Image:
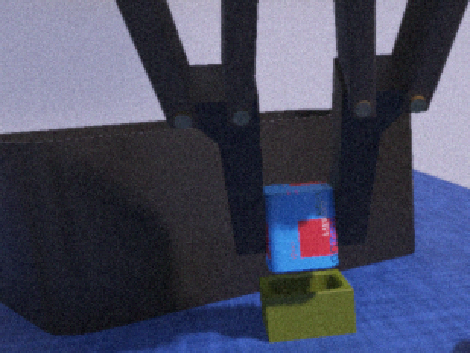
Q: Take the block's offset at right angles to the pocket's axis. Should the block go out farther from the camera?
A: Yes

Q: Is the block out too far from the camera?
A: No
